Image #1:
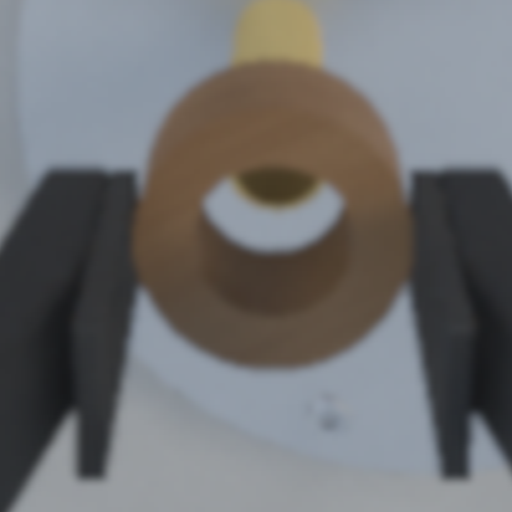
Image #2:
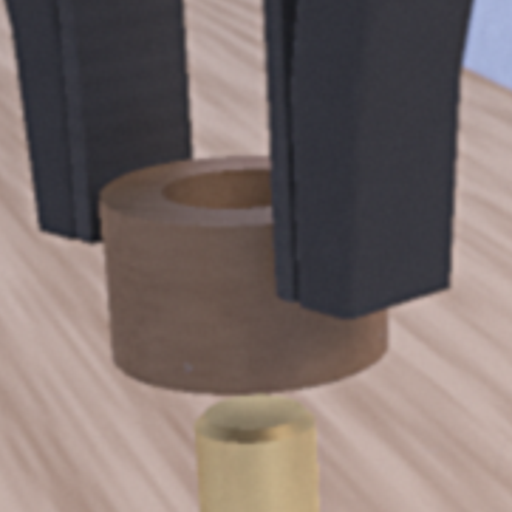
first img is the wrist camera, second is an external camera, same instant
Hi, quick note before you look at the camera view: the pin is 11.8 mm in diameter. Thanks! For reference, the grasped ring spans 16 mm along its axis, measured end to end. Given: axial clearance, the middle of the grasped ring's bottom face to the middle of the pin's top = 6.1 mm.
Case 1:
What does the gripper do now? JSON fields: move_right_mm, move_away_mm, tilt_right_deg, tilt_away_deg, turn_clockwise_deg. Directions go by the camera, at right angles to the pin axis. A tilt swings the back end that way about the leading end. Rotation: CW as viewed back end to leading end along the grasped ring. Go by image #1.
{"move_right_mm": 0.5, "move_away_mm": 0.4, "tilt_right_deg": 0, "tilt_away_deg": 0, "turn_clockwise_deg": 0}
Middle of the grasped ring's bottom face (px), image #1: (273, 180)
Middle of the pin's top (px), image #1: (277, 163)
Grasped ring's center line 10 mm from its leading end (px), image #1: (273, 218)
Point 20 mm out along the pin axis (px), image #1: (278, 238)
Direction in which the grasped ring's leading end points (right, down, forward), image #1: [0.00, -0.19, 0.98]
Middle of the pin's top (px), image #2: (254, 412)
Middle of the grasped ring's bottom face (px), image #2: (251, 350)
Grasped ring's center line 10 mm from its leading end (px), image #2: (246, 249)
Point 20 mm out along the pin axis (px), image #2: (243, 210)
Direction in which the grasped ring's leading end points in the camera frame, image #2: [0.02, 0.94, 0.35]
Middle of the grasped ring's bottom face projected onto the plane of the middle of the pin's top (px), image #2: (254, 409)
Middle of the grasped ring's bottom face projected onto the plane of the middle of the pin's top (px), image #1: (273, 160)
